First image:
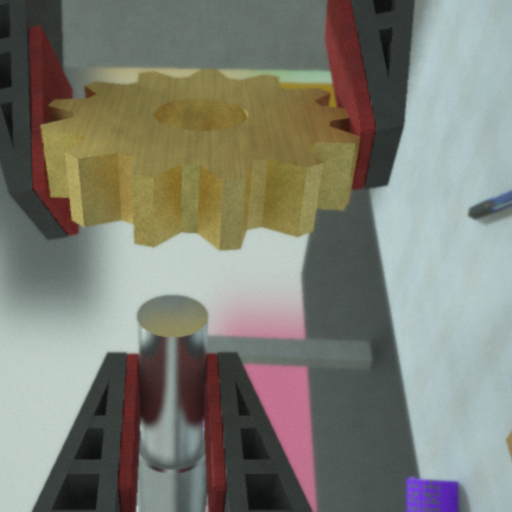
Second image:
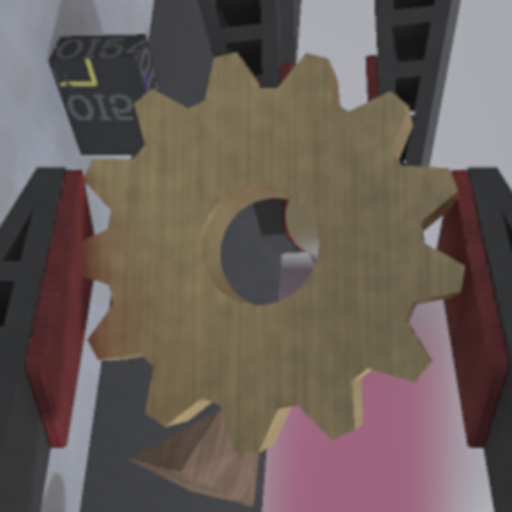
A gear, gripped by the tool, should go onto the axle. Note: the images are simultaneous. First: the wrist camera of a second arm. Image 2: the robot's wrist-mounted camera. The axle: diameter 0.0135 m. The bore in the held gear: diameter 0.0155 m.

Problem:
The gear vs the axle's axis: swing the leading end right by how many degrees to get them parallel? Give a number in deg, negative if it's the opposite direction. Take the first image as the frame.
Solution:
0
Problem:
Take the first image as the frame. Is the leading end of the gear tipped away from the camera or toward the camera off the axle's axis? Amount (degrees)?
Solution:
toward, 1°
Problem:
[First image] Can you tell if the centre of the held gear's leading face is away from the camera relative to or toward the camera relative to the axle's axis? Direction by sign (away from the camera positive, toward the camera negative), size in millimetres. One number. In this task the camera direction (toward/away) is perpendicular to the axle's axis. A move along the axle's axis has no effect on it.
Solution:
9
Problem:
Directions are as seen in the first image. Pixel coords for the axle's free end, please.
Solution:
(172, 315)
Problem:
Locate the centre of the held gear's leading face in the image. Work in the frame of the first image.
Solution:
(198, 176)
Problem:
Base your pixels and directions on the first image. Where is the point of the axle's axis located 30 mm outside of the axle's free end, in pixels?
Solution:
(173, 161)
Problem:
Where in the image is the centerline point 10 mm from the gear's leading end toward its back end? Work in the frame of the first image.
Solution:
(200, 118)
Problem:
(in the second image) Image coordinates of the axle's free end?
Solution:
(326, 215)
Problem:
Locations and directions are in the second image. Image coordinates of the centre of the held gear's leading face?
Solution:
(274, 252)
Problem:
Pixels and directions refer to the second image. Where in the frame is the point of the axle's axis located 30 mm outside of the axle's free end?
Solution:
(296, 181)
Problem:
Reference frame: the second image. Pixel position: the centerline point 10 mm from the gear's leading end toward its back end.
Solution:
(259, 245)
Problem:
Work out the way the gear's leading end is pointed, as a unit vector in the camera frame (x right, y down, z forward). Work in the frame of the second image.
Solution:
[0.19, 0.16, 0.97]
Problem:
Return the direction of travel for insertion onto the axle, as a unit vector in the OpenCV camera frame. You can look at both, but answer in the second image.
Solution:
[0.20, 0.17, 0.97]
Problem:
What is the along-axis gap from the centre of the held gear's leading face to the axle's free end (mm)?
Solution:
24 mm
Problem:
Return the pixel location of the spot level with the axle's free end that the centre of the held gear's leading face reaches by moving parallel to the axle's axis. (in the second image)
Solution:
(301, 269)
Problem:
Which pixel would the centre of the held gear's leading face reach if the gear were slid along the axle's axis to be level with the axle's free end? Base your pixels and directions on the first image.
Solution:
(195, 289)
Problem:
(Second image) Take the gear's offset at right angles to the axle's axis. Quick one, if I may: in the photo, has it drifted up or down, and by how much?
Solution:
Down, 9 mm
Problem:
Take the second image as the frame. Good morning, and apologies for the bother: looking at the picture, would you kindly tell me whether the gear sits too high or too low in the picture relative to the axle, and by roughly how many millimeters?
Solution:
Too low, by 9 mm
